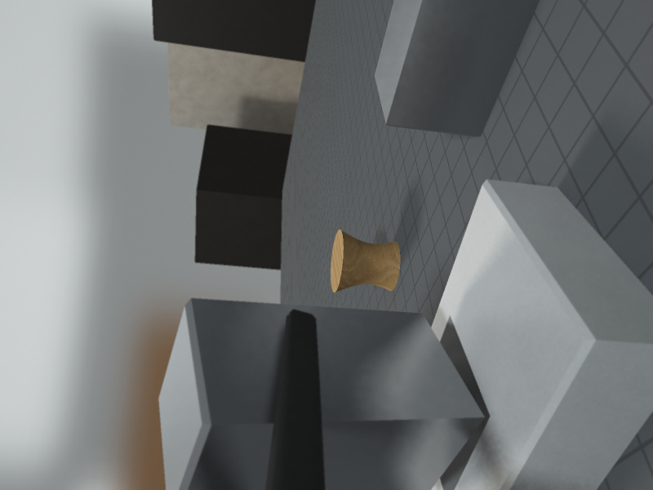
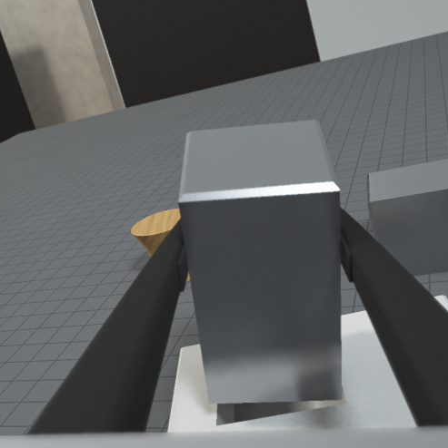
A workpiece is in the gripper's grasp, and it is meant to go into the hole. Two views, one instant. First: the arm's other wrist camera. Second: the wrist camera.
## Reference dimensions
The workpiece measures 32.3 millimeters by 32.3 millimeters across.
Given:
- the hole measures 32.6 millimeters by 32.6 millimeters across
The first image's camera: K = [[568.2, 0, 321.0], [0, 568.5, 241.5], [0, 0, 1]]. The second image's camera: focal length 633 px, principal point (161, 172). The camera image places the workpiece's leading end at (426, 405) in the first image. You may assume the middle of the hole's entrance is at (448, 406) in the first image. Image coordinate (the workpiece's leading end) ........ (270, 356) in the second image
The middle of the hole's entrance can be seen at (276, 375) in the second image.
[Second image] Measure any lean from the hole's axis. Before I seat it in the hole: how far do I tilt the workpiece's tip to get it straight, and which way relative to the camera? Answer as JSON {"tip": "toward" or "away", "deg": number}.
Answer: {"tip": "toward", "deg": 14}
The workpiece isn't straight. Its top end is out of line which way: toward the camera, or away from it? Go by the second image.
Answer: toward
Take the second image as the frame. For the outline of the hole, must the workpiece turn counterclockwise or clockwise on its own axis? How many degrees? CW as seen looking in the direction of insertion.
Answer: counterclockwise, 1°
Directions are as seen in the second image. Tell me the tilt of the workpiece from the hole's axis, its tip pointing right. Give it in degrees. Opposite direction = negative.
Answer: -8
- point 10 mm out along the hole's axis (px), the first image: (410, 404)
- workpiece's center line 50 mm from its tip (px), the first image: (233, 408)
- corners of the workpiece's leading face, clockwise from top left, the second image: (216, 321), (320, 316), (336, 399), (214, 403)
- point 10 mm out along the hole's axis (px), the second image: (267, 344)
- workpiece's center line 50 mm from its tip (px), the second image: (257, 199)
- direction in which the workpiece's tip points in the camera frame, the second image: [0.14, 0.87, 0.48]
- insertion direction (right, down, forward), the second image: [0.29, 0.93, 0.25]
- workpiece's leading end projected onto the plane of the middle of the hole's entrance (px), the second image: (276, 375)
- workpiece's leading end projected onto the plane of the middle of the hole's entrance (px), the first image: (448, 406)
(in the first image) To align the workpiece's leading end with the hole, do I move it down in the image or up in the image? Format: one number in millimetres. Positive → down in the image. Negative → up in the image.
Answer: 0
